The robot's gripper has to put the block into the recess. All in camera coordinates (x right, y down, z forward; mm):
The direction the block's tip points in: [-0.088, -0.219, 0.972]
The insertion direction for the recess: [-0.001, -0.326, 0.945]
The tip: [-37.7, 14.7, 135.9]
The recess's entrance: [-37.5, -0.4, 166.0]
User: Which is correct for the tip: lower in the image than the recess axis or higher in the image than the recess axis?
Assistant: Lower
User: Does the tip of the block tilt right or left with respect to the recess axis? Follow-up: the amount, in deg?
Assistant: 5.0° left
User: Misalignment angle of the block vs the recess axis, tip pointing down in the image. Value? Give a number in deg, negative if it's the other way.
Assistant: 6.3
